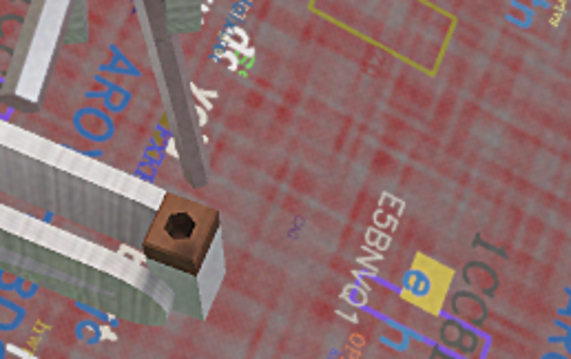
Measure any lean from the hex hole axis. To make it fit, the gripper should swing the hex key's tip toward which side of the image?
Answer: Left

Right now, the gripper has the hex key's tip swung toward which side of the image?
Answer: Right

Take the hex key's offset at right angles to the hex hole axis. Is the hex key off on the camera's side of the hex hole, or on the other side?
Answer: the other side

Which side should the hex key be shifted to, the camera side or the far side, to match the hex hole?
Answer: The camera side, 1.0 mm.

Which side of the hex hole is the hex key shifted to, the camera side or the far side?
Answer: The far side, 1.0 mm.

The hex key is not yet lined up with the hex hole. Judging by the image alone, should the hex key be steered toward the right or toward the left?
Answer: Toward the left

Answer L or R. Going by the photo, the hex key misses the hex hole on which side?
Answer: R

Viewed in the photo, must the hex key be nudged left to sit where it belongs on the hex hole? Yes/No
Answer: Yes
